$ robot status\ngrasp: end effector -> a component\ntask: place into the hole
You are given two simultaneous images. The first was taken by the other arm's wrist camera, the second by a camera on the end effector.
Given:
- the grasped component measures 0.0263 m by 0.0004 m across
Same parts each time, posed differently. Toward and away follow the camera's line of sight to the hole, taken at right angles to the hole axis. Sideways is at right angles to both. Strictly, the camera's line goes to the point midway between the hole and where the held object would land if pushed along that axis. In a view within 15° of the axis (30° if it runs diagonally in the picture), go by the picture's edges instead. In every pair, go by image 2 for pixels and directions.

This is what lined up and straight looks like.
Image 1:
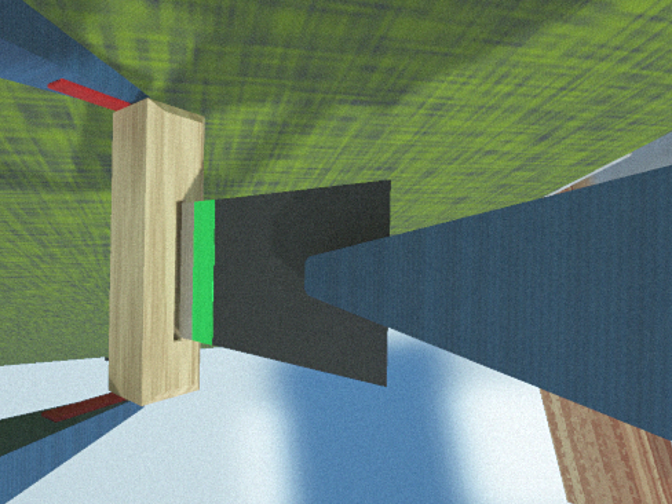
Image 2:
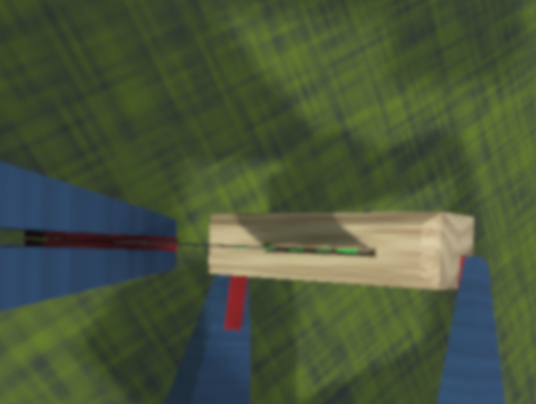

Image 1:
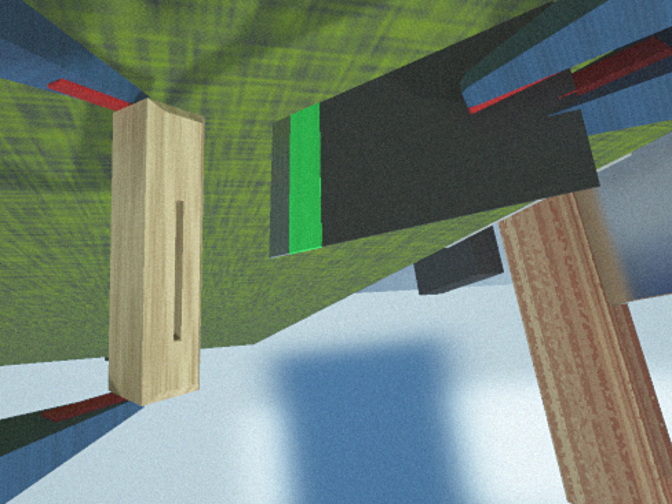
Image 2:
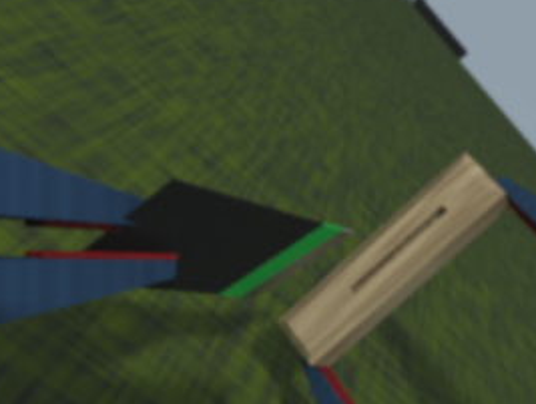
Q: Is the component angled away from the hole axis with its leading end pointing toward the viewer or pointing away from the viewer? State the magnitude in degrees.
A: Toward, 10°
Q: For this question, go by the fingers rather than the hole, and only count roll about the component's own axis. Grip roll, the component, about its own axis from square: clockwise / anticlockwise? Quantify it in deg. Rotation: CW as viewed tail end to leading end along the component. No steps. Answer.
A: Anticlockwise, 31°
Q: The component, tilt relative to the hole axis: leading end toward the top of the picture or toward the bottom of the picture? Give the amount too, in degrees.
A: Up, 8°
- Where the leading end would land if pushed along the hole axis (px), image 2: x=333, y=278

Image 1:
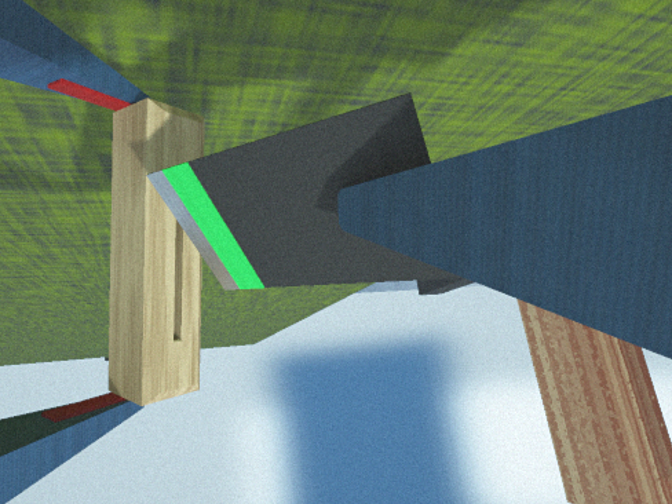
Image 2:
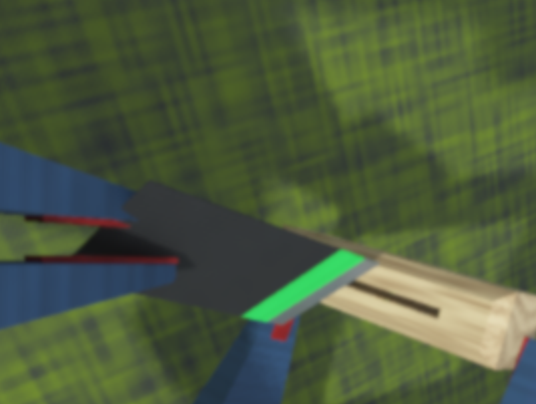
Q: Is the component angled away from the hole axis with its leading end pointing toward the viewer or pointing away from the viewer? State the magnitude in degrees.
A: Toward, 5°
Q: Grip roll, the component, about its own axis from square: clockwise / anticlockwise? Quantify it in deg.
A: Anticlockwise, 30°
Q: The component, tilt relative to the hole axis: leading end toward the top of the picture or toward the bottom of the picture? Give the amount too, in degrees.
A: Down, 7°
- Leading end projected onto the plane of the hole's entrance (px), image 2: x=350, y=298
